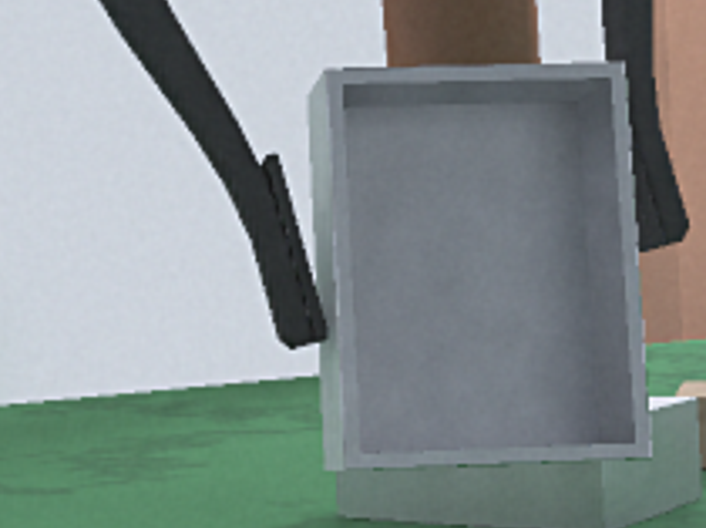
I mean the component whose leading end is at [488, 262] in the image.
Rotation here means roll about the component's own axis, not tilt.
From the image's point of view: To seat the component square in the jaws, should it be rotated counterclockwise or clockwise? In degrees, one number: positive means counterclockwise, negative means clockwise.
13.4
